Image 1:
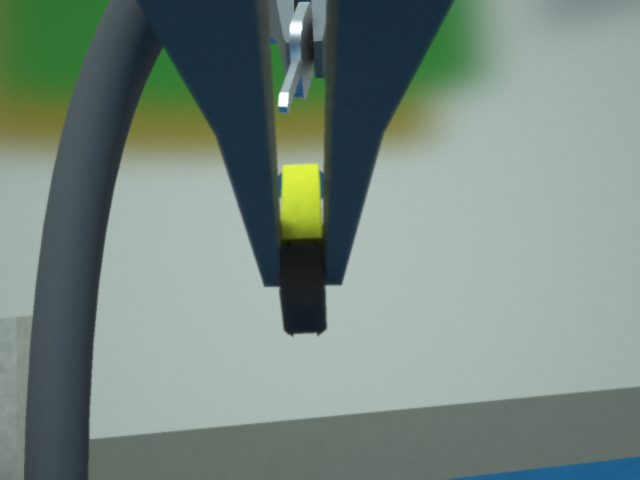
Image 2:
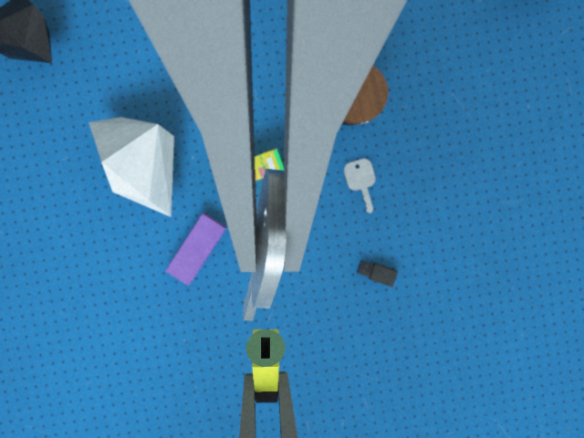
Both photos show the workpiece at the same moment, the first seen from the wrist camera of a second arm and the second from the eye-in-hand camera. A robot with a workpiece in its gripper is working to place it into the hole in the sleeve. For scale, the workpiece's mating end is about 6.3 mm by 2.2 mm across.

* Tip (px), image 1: [283, 109]
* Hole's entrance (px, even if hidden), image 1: [301, 186]
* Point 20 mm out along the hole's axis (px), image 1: [301, 137]
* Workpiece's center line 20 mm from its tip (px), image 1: [294, 73]
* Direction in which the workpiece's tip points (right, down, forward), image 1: [-0.13, 0.69, -0.72]
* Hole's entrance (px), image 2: [265, 347]
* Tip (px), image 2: [247, 314]
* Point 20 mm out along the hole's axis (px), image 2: [264, 320]
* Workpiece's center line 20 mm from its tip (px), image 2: [257, 275]
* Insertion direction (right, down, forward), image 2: [-0.03, 0.59, 0.80]
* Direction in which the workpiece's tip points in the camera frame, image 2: [-0.19, 0.60, 0.78]
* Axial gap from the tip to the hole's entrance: 29 mm
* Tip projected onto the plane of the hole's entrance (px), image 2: [250, 356]
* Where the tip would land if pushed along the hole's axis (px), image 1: [281, 177]
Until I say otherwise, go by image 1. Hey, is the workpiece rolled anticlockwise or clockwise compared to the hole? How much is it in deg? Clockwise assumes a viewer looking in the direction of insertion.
0 degrees
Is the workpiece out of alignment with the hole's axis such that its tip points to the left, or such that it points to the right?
Left
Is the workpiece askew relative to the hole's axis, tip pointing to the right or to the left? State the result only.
Left
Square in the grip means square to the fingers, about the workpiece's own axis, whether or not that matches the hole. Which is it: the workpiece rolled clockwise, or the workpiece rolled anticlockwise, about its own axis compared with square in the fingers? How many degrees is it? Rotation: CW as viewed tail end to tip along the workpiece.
0 degrees
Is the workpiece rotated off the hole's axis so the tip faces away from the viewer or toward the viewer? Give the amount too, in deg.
0 degrees
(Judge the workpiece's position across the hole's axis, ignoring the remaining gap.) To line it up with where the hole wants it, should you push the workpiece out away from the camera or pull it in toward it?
Push out
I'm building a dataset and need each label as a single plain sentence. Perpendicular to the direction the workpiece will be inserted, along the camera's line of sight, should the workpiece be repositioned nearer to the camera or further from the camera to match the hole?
It should be repositioned further from the camera.
